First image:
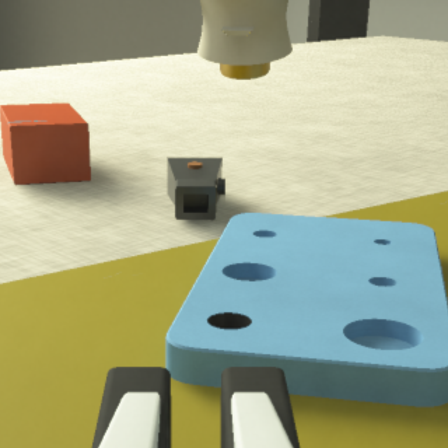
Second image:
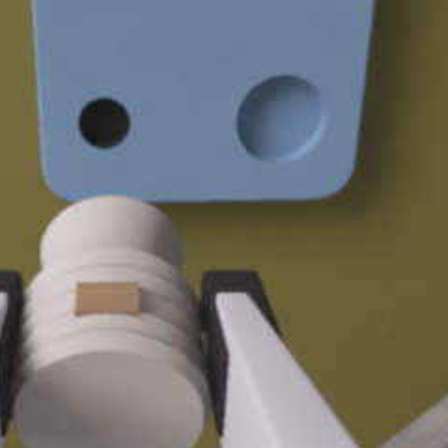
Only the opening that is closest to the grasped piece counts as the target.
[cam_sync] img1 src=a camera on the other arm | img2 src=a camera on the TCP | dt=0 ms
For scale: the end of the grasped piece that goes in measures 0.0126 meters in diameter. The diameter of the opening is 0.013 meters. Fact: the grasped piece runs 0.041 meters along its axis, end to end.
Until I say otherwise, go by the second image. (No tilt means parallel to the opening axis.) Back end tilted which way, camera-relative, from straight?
Away from the camera.

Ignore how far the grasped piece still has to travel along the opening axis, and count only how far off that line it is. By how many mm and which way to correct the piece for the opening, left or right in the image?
2.0 mm left

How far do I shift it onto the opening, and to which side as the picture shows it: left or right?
2.0 mm to the left

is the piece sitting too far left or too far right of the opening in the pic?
too far right
